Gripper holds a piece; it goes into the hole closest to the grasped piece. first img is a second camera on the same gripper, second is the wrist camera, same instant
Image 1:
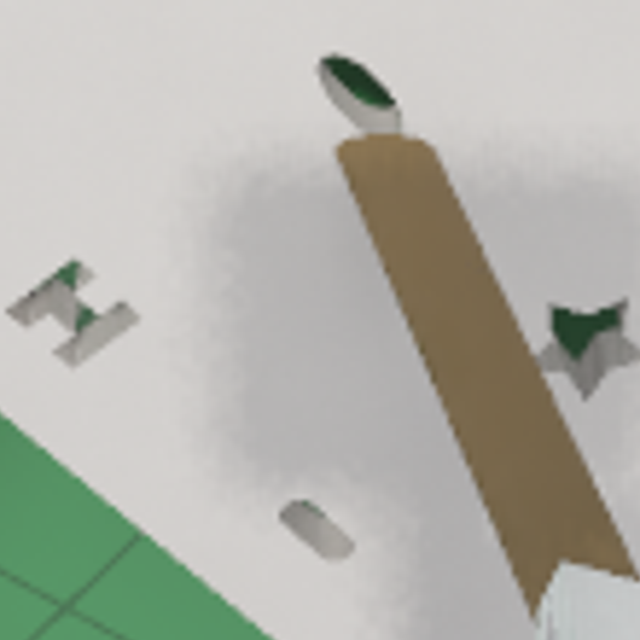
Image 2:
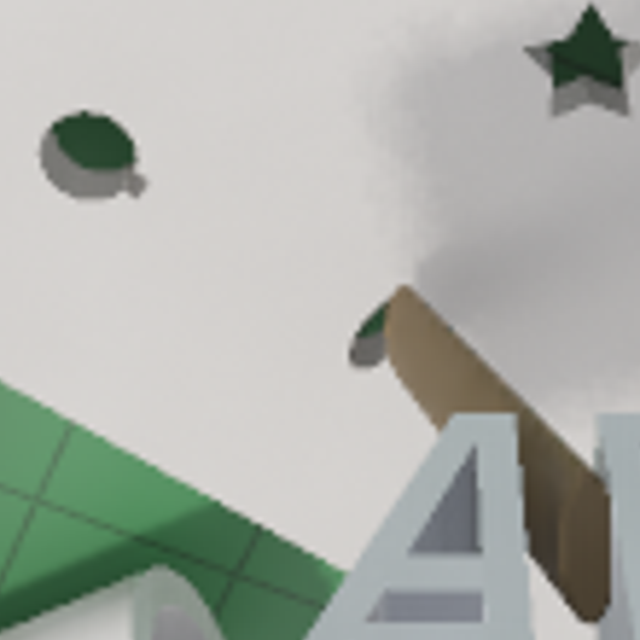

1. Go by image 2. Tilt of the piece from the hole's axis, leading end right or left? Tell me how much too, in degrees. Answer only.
10 degrees left

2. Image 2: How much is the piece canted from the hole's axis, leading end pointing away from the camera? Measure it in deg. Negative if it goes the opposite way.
+19

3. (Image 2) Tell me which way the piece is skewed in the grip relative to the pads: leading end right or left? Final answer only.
Left

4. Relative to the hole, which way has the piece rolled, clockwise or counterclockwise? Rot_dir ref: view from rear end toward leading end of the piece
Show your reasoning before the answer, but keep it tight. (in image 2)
Across its leading end, its midline runs from (384, 334) to (423, 331)
Matched to the hole, that would run from (387, 322) to (420, 342)
So it's rolled about 34° counterclockwise
Answer: Counterclockwise

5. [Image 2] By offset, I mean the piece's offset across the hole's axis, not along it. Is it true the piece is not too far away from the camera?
Yes

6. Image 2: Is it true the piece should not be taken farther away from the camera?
No

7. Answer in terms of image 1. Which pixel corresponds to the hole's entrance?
(361, 98)

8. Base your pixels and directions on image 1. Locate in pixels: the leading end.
(383, 147)

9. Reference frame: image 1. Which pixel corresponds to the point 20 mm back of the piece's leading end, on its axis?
(457, 309)

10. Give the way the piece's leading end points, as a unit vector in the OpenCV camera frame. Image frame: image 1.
[-0.34, -0.71, 0.62]

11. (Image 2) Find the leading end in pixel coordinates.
(404, 332)

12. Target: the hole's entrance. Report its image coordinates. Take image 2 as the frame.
(383, 332)

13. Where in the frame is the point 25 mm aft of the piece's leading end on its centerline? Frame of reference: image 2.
(455, 393)

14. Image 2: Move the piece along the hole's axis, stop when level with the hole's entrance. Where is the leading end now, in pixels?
(404, 311)

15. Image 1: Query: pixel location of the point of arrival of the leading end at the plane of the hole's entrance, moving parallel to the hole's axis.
(380, 126)

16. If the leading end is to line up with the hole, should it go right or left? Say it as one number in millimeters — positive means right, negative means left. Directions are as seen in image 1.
-1.4
